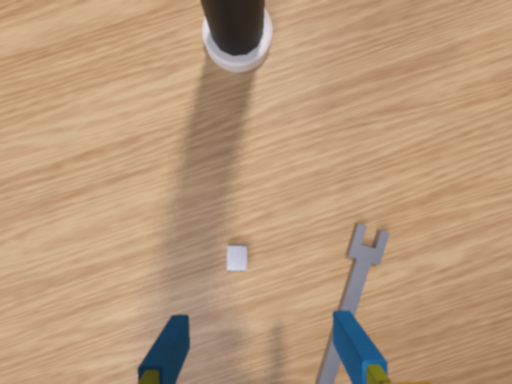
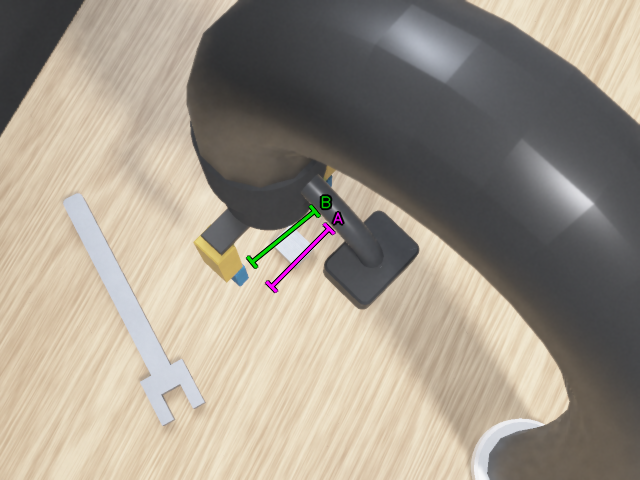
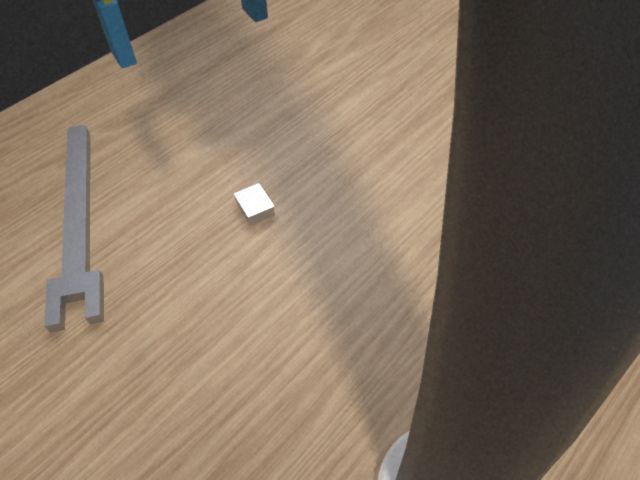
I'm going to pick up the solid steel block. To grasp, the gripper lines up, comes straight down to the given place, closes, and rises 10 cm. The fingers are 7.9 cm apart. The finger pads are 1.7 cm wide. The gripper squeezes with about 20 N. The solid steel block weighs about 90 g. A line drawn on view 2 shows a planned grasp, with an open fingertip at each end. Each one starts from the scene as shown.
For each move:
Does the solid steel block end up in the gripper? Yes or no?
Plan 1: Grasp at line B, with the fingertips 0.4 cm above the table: Yes
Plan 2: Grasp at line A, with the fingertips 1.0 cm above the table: Yes
